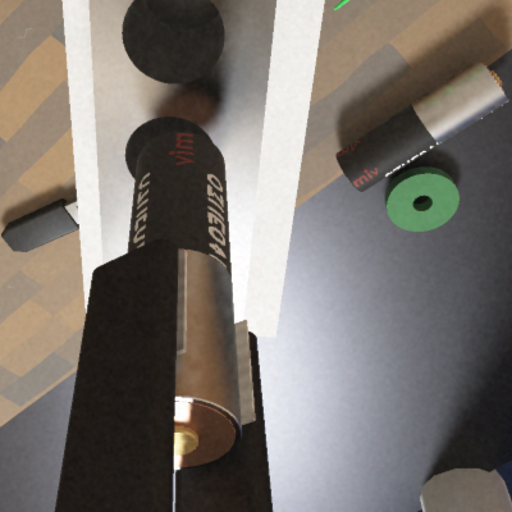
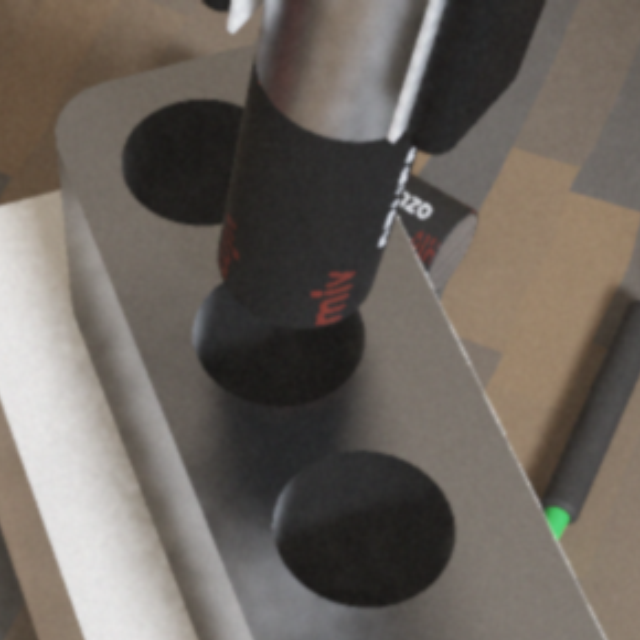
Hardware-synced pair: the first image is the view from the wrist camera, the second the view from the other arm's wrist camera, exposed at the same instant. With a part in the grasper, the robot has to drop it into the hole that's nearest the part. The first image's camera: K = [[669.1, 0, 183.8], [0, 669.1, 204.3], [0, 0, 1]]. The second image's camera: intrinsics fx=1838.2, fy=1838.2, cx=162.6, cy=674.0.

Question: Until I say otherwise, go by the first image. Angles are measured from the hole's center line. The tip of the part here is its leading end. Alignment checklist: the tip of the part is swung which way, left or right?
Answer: left
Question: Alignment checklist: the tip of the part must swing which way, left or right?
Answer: right
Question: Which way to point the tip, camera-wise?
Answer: Away from the camera.
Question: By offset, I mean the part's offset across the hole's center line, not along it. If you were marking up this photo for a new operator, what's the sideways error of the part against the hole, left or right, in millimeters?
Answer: Right, 2.8 mm
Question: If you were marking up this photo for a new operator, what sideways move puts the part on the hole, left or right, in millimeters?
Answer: Left, 2.8 mm
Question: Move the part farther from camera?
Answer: Yes
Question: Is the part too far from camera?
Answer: No
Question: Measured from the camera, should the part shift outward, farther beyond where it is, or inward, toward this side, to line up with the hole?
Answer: Outward
